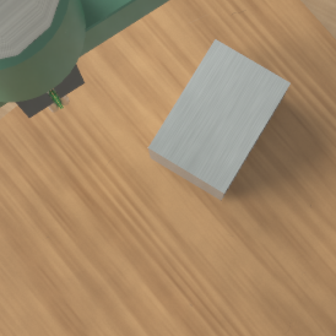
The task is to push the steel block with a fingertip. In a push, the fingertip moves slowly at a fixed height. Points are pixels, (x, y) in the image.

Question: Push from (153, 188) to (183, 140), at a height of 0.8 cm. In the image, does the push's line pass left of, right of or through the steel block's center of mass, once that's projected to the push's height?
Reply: Left of it

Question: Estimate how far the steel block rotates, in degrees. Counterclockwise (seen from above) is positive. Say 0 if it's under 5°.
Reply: -16
